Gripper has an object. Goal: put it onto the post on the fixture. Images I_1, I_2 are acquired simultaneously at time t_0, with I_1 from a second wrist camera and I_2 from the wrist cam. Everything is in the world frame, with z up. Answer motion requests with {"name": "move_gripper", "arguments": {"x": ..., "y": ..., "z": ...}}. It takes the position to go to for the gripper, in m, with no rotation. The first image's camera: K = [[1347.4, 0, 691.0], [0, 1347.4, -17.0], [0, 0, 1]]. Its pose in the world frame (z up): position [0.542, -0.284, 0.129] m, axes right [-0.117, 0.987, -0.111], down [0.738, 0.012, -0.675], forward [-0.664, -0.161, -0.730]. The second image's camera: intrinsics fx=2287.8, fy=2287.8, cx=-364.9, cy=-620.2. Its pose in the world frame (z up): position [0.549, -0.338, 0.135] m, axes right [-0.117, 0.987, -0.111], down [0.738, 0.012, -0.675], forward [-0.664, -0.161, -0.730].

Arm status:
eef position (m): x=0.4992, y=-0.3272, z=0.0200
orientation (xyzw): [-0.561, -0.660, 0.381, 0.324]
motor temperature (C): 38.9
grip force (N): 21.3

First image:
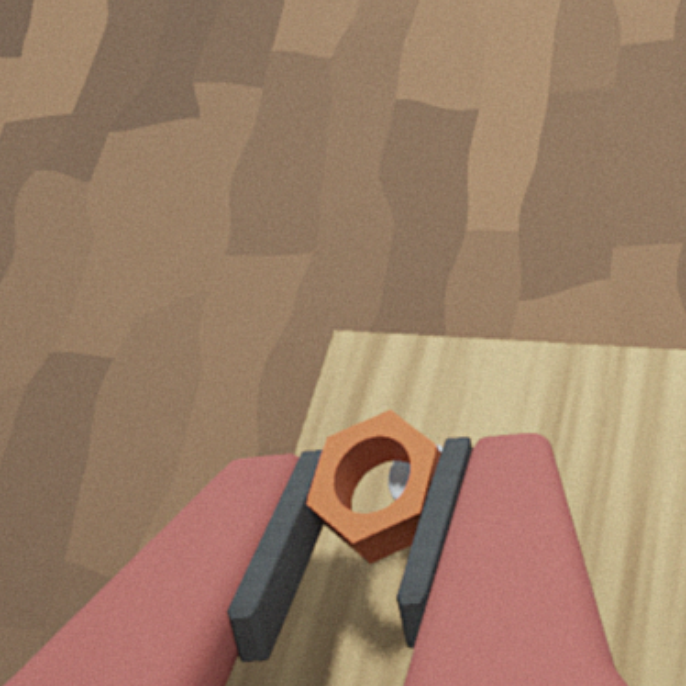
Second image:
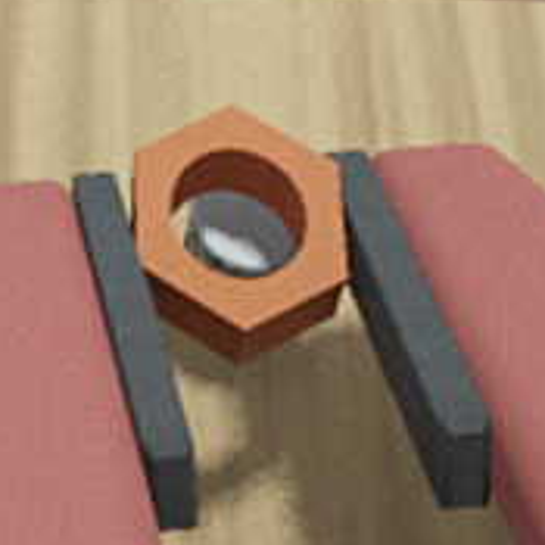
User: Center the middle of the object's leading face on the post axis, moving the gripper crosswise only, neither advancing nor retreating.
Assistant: {"name": "move_gripper", "arguments": {"x": 0.4961, "y": -0.3259, "z": 0.0200}}
